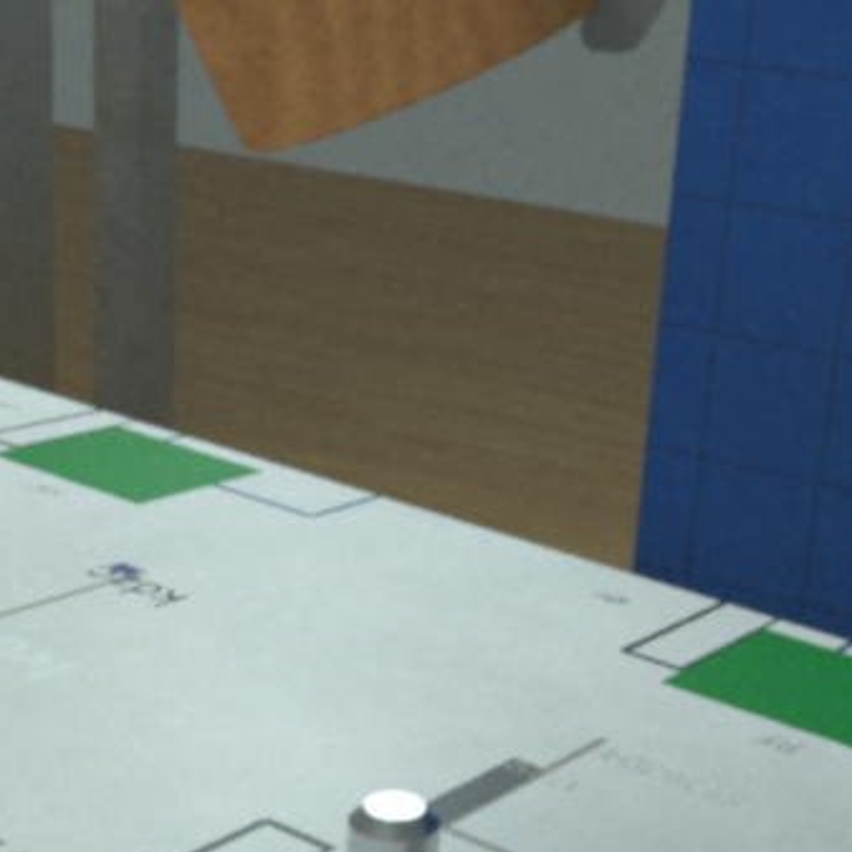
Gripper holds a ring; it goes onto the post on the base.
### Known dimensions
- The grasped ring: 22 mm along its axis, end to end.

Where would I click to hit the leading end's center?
(424, 69)

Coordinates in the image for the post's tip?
(395, 805)

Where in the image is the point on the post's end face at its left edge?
(365, 804)

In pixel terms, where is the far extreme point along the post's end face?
(395, 792)

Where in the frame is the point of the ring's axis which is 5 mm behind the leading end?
(403, 20)

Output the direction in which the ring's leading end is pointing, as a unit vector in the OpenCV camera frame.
[0.37, 0.84, 0.40]

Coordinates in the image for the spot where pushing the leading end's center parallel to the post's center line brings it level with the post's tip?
(383, 799)

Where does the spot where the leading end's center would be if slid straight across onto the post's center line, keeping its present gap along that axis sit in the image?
(439, 71)

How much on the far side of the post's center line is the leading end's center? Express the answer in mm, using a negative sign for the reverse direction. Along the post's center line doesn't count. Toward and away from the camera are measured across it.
1.3

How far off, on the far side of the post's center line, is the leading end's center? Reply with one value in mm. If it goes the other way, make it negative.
1.3

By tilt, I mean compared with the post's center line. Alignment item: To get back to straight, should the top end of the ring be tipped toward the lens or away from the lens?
The top end should be tipped 3° away from the lens.

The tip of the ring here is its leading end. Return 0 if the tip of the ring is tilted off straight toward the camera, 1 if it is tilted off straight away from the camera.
1

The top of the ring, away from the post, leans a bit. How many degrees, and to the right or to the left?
27° to the left
